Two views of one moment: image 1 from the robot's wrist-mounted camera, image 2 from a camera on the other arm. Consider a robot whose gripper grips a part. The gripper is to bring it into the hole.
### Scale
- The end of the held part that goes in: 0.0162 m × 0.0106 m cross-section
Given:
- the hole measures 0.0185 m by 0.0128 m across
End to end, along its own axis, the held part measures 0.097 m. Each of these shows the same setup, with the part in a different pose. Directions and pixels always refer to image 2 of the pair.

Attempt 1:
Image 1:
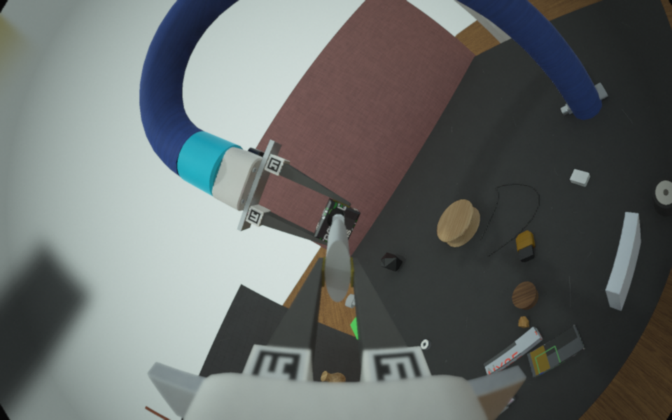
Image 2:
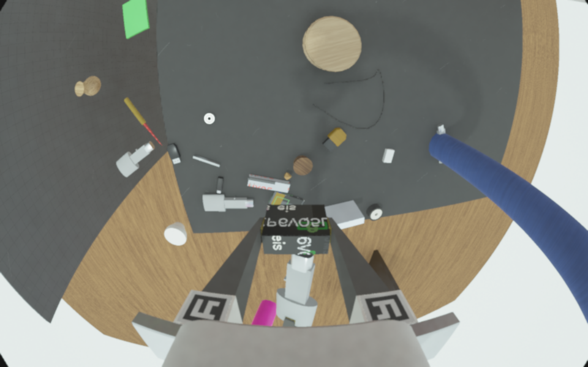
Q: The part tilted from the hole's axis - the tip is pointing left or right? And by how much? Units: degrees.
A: right, 4 deg
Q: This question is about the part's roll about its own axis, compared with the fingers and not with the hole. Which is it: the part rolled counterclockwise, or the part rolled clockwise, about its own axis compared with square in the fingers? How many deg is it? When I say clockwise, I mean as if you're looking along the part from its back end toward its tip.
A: 0 deg
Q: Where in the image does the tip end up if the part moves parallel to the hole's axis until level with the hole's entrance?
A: (303,241)

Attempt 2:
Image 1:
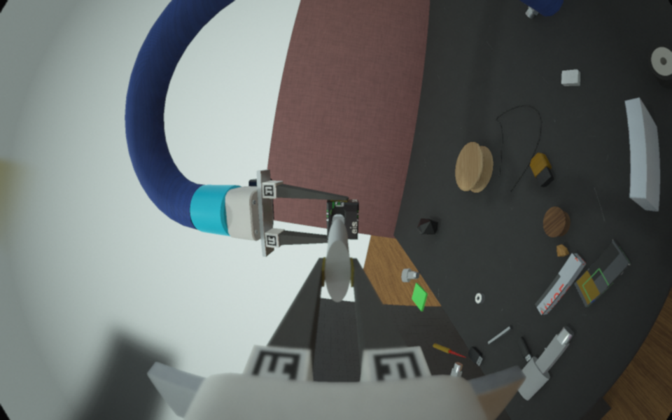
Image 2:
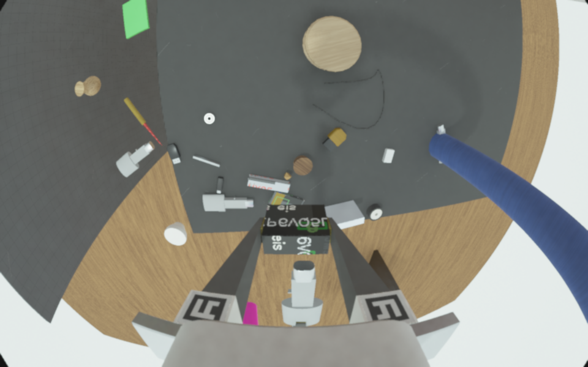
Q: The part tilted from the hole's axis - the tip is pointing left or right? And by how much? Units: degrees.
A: 0 deg
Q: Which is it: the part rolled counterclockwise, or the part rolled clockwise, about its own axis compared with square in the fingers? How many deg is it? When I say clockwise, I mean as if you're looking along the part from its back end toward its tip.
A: 0 deg
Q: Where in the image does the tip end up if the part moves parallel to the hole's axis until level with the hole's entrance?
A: (304,243)

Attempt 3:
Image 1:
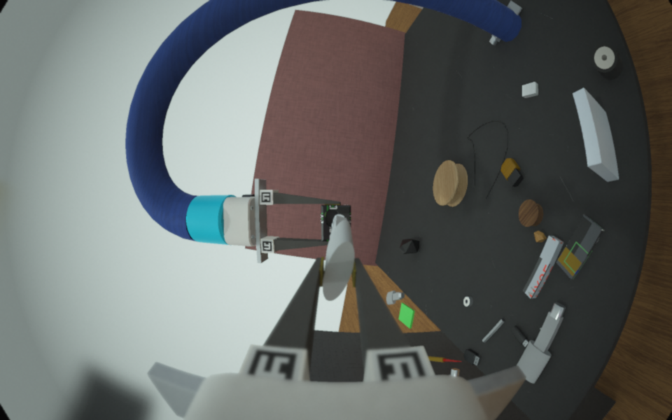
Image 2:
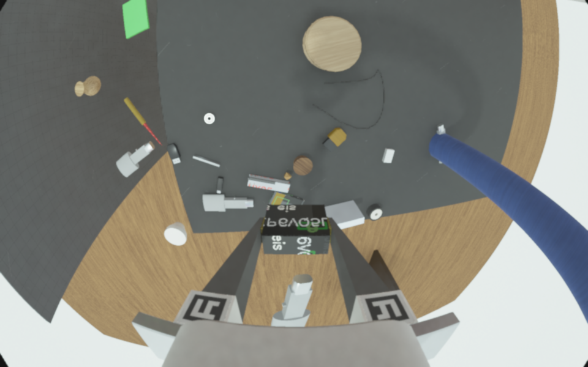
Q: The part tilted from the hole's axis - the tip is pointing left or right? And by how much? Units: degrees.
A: right, 9 deg
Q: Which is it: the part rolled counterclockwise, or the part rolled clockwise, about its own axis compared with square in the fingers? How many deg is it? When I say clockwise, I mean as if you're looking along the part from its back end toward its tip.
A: clockwise, 16 deg
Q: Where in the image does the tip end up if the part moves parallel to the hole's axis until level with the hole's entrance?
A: (304,240)

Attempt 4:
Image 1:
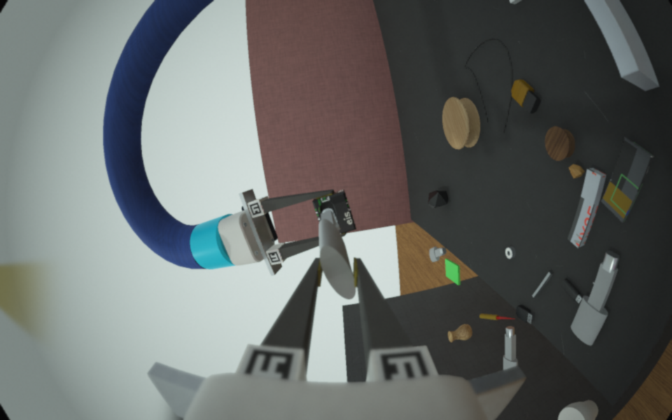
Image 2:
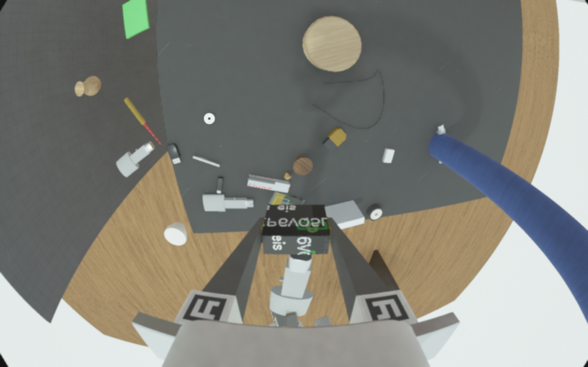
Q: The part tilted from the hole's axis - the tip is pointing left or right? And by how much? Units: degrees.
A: right, 7 deg
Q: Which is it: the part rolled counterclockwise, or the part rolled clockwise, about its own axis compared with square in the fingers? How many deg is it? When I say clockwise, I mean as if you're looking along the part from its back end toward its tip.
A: counterclockwise, 23 deg
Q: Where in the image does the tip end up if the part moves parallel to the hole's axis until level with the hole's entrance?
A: (301,242)

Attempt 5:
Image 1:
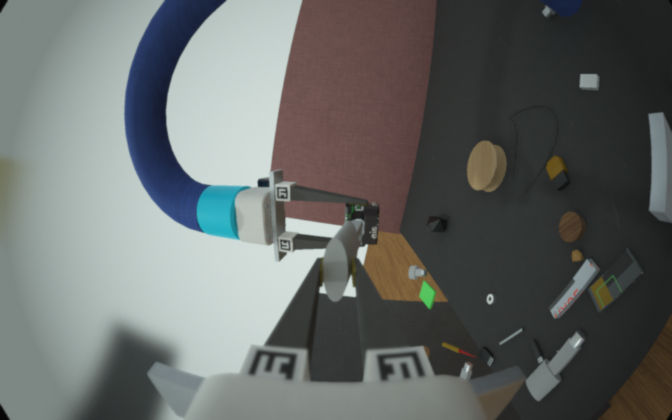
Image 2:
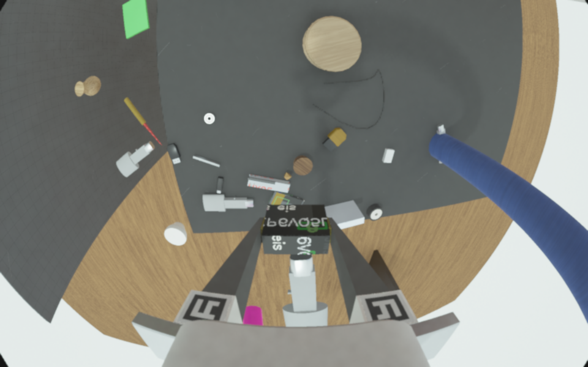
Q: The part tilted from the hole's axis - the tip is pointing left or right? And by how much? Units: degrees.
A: left, 5 deg
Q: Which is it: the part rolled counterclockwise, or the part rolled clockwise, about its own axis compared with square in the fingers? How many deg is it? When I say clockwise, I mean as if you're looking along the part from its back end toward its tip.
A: 0 deg
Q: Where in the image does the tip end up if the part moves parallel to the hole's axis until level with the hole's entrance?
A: (301,243)

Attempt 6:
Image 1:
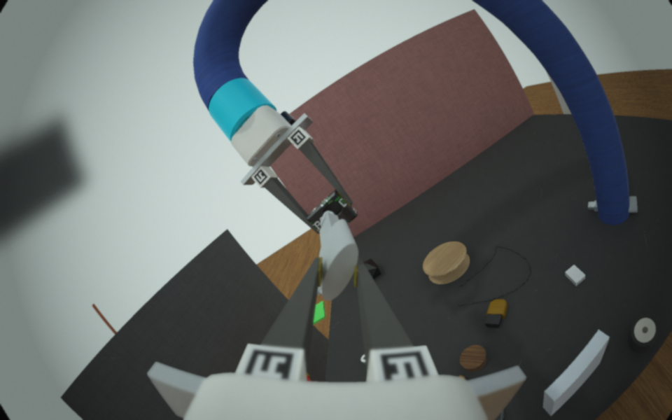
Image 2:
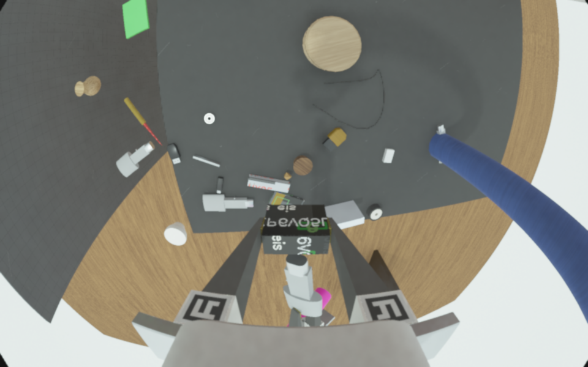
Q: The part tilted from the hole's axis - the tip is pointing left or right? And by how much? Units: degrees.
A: left, 5 deg
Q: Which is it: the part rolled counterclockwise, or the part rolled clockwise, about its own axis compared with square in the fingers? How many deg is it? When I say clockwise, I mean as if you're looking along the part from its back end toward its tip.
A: clockwise, 23 deg
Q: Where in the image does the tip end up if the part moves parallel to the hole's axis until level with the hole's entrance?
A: (296,243)
